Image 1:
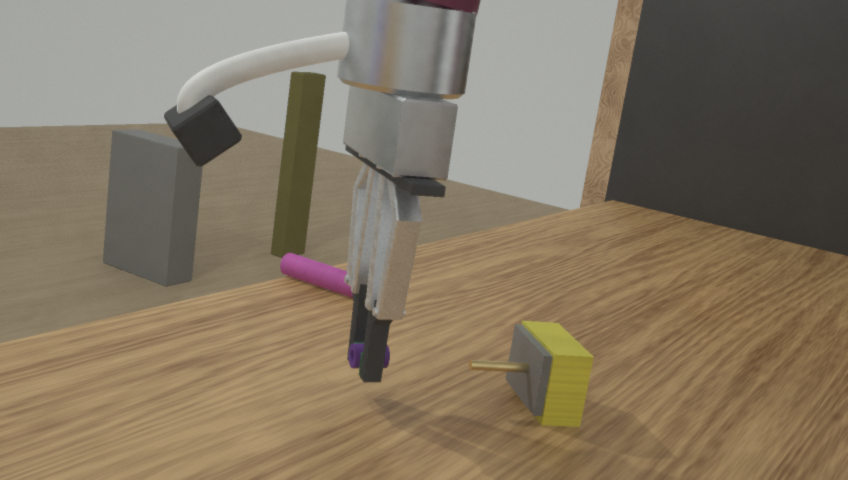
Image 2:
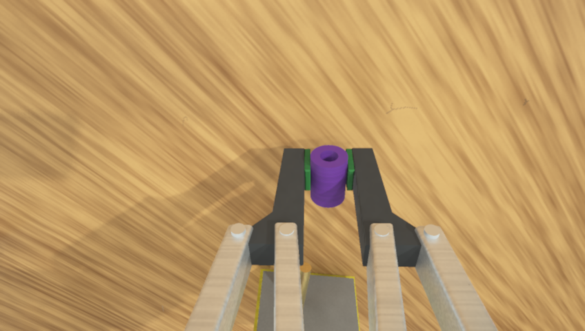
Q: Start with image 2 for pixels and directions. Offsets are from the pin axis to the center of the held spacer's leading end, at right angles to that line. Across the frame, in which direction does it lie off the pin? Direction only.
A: right
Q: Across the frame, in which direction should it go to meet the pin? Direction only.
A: left
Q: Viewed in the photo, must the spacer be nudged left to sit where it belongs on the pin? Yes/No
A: Yes
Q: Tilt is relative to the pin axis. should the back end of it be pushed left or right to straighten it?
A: right
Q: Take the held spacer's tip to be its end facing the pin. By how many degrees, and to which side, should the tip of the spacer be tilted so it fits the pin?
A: 7° to the left
